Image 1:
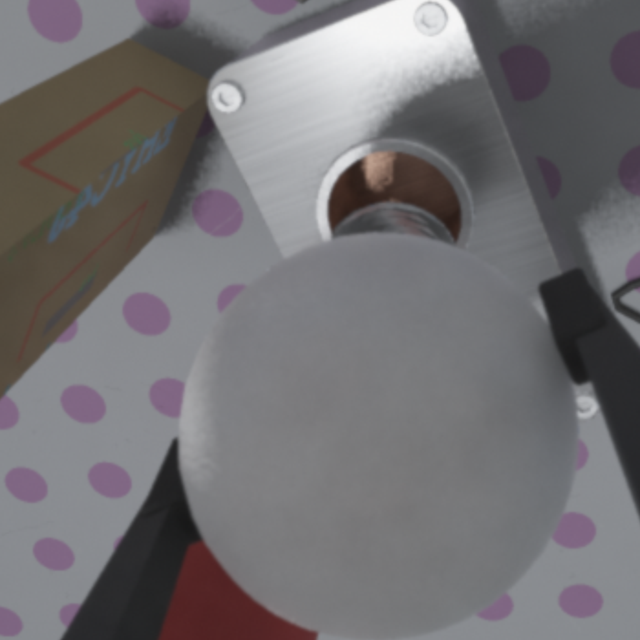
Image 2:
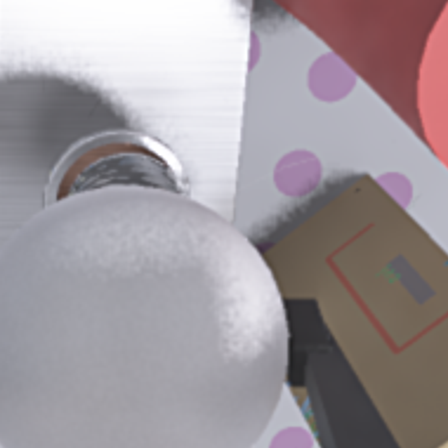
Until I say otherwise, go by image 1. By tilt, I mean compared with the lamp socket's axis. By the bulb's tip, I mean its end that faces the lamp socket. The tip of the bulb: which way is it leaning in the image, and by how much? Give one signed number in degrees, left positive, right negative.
6°
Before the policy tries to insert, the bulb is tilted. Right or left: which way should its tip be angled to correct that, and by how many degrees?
Right, 6 degrees
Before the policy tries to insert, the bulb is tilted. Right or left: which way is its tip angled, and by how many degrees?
Left, 6 degrees
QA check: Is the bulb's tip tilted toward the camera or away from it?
The tip is tilted 6° away from the camera.
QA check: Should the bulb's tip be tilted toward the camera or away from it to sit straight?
The tip should be tilted 6° toward the camera.
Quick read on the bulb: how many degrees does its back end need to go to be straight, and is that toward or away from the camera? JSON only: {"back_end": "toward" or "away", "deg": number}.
{"back_end": "away", "deg": 6}
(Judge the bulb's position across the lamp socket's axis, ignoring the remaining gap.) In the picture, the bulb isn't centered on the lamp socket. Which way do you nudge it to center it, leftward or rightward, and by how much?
Leftward, 3 mm
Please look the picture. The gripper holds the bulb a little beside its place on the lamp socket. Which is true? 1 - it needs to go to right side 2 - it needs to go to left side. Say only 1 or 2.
2
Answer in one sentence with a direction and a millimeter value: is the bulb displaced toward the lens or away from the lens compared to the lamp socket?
It is displaced 3 mm away from the lens.
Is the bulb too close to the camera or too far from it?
Too far
